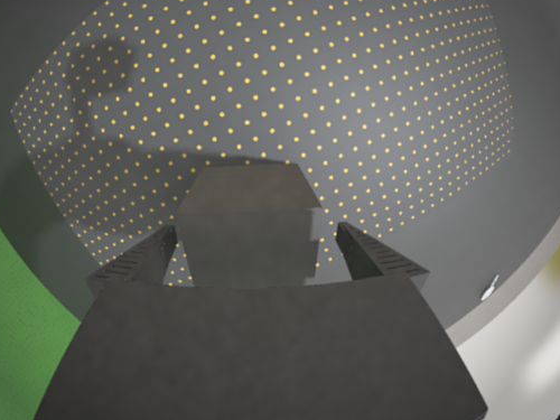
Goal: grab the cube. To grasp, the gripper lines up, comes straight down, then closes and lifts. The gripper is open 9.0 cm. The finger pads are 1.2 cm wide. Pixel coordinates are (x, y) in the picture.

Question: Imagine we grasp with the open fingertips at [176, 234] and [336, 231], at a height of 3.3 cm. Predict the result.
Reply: It's held firmly, and lifts cleanly.
